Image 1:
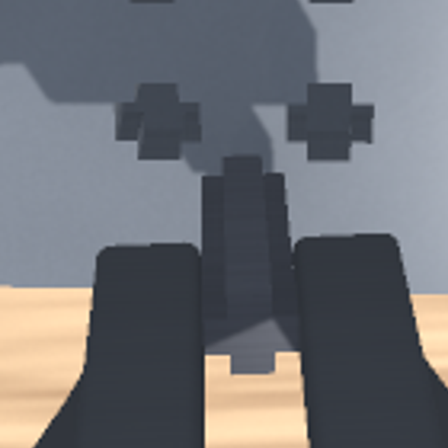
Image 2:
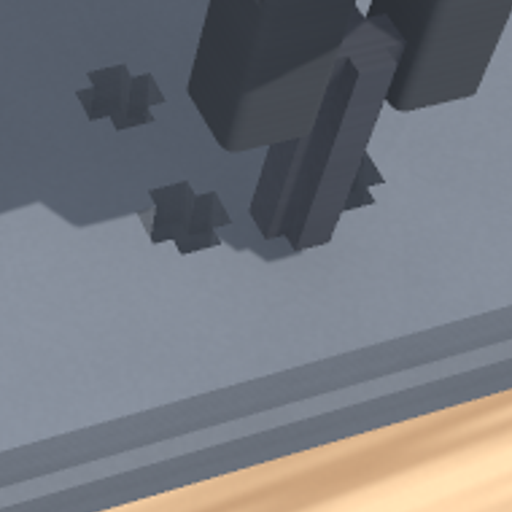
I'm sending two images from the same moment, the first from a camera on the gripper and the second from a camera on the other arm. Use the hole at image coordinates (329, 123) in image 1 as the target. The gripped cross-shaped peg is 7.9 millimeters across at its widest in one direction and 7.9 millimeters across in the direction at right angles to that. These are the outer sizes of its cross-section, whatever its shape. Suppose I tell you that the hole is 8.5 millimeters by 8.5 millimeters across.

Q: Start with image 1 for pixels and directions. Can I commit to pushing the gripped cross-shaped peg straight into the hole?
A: No. Swing the gripped cross-shaped peg's rear end 4 deg left, pivoting on its tip. Move the gripped cross-shaped peg 8 mm right and 6 mm closer to the camera. Then slide it straight in.
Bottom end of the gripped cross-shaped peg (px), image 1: (243, 191)
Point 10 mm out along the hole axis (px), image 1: (330, 172)
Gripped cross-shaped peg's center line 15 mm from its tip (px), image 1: (248, 275)
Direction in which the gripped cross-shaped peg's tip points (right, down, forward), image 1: [0.02, -0.45, 0.89]
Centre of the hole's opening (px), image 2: (338, 176)
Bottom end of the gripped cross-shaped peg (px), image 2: (293, 216)
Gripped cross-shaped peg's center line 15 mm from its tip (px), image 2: (330, 109)
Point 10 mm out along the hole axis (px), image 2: (357, 109)
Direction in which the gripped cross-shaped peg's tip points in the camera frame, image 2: [-0.09, 0.62, 0.78]
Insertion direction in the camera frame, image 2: [-0.02, 0.60, 0.80]
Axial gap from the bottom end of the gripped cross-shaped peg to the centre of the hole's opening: 4 mm
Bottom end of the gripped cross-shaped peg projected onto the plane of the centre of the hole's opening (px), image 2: (287, 239)
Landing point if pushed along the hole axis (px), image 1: (245, 173)
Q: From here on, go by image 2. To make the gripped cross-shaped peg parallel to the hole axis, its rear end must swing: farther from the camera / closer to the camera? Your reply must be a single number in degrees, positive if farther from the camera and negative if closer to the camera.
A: -2
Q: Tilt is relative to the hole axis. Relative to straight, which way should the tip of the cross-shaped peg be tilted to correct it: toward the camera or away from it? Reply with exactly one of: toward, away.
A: away
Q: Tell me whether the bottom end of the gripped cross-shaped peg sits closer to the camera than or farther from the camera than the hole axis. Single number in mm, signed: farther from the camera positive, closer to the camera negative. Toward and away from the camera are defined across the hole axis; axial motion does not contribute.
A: -9
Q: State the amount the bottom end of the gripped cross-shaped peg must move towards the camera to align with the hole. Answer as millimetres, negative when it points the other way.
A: -9
